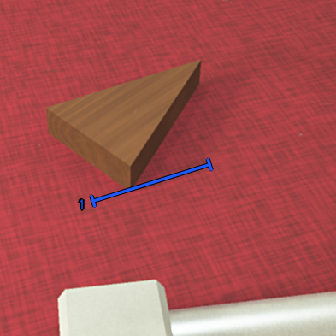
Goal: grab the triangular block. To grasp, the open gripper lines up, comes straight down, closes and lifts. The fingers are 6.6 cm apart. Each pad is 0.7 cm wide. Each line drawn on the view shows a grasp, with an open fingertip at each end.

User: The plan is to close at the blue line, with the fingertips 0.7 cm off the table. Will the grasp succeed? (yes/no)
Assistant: no
